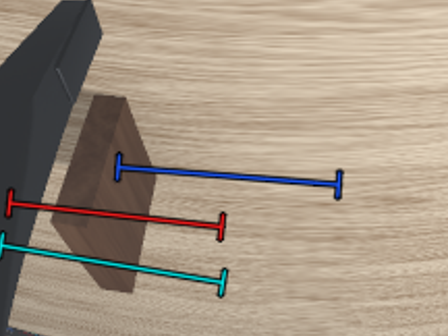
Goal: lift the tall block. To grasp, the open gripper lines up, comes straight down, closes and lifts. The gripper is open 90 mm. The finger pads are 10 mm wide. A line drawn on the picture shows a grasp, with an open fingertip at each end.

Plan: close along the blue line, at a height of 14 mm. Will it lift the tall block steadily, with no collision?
No
